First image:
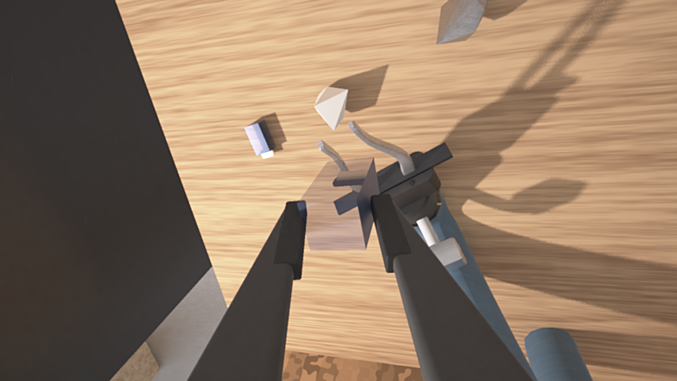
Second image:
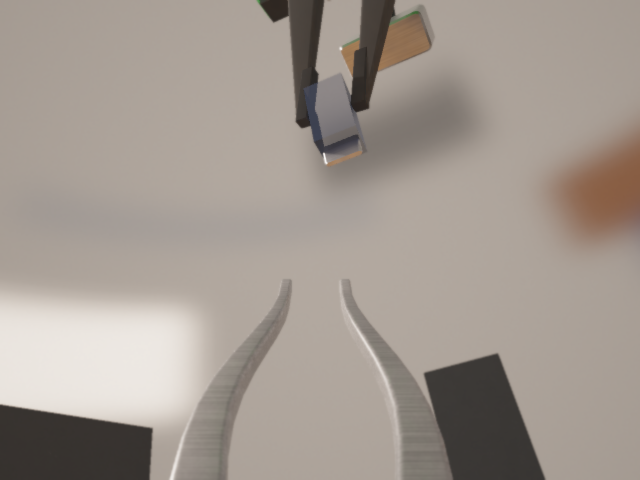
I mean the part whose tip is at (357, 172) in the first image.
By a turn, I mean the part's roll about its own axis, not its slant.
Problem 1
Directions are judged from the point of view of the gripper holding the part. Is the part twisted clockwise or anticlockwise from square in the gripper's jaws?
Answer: anticlockwise

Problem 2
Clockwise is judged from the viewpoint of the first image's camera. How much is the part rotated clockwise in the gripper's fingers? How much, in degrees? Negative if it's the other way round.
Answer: -7.5
